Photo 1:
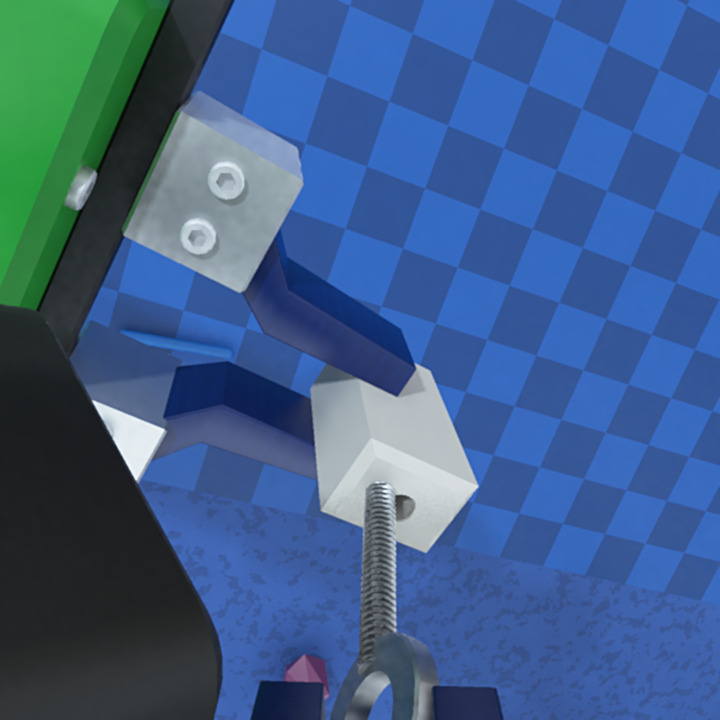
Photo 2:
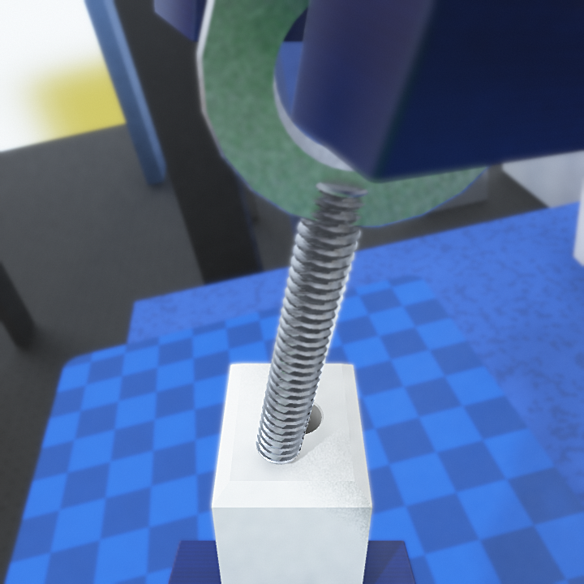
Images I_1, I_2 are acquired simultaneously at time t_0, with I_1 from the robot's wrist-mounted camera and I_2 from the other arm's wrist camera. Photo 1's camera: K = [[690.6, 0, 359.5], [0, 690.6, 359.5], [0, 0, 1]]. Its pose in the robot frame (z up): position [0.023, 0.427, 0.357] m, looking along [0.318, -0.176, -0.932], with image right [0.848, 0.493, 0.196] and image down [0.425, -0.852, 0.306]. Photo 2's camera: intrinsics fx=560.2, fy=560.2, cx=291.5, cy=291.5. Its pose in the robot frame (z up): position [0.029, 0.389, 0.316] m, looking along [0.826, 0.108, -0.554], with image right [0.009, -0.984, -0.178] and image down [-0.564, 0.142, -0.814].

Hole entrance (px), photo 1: (399, 508)
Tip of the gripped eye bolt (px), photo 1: (380, 491)
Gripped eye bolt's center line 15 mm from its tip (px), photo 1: (378, 584)
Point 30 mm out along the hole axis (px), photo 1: (447, 708)
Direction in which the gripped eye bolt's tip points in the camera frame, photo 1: [0.03, -0.54, 0.84]
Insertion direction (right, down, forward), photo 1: [-0.11, -0.45, 0.89]
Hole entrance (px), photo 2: (298, 415)
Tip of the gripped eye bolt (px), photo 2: (278, 446)
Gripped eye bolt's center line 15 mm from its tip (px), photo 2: (308, 315)
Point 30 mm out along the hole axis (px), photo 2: (301, 80)
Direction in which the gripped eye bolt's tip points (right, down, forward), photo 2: [-0.16, 0.78, 0.61]
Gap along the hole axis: 0.8 mm
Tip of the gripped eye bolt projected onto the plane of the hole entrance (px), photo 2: (278, 452)
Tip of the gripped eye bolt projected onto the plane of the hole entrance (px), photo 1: (379, 487)
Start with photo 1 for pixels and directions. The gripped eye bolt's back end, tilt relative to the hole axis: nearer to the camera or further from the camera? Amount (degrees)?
4.1° further
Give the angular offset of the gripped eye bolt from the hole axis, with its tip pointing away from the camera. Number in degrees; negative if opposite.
-4.1
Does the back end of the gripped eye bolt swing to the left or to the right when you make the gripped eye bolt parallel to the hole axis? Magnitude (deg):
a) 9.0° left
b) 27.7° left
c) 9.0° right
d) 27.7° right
c
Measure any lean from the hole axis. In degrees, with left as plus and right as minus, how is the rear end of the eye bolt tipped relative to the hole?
+9.0°
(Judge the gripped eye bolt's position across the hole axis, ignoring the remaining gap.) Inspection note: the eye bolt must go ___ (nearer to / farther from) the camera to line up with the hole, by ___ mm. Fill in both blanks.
Farther from, 4.2 mm
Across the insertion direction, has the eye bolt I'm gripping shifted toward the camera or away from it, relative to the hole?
It has shifted toward the camera.
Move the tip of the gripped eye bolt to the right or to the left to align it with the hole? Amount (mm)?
2.0 mm right
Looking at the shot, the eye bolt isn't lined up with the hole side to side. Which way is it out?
Left
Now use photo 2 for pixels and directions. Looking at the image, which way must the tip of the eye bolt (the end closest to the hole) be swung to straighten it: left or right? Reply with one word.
right
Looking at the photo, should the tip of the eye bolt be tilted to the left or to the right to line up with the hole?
To the right.
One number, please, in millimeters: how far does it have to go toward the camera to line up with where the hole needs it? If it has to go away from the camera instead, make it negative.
-4.3 mm
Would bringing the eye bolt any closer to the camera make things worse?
Yes
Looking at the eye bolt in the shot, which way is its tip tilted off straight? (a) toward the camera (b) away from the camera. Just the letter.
b
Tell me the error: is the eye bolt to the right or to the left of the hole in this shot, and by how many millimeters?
To the left, 1.8 millimeters
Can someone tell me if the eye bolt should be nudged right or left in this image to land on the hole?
It should be nudged right.
